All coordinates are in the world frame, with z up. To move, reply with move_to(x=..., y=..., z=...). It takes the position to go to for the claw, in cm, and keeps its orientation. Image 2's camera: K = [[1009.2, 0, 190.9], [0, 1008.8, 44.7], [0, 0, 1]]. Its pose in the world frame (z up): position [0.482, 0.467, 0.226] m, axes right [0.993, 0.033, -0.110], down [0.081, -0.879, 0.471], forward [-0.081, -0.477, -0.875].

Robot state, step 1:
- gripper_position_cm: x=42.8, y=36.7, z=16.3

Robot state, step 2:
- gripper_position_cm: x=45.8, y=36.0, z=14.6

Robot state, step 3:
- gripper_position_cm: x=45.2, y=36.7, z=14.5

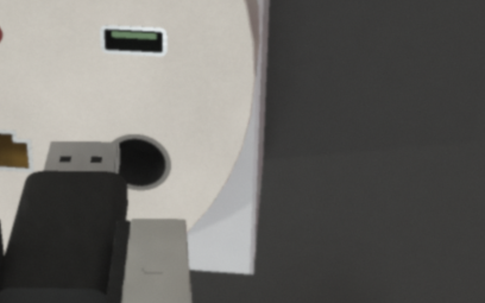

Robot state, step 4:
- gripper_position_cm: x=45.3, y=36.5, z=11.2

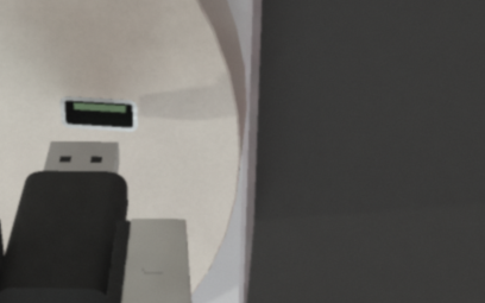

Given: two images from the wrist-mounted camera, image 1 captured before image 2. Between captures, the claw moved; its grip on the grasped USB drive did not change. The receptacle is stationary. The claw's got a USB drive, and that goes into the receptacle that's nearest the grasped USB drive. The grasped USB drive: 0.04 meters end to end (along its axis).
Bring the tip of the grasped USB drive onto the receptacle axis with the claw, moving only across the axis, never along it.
move_to(x=45.3, y=36.6, z=11.2)

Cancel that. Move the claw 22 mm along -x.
move_to(x=43.1, y=36.5, z=11.2)
